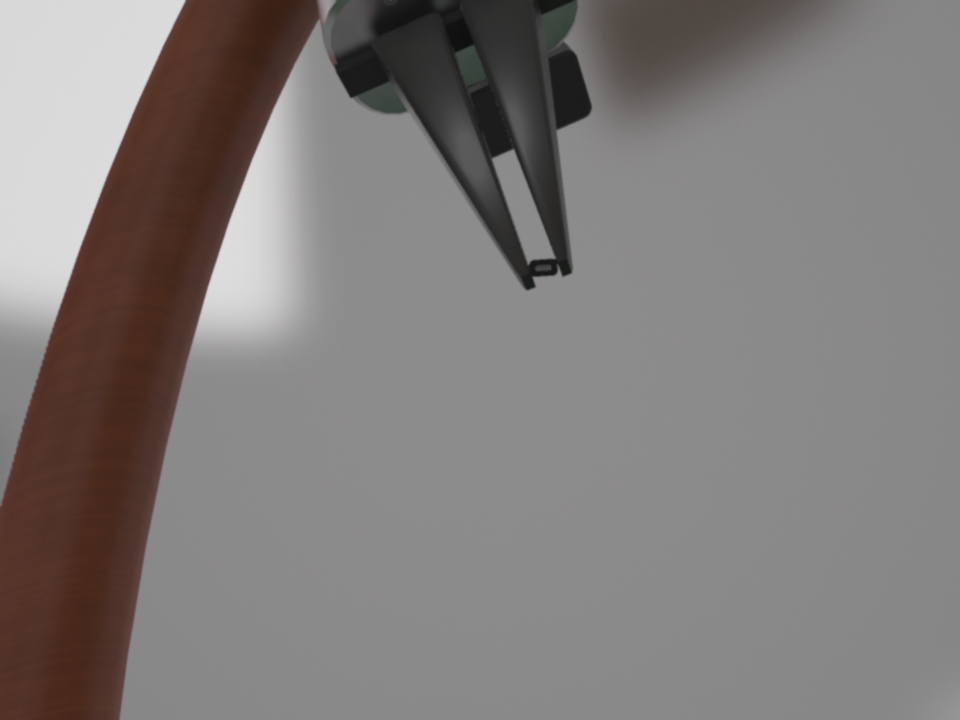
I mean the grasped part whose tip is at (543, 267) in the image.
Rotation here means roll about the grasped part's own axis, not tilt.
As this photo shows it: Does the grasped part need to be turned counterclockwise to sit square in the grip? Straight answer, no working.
Yes
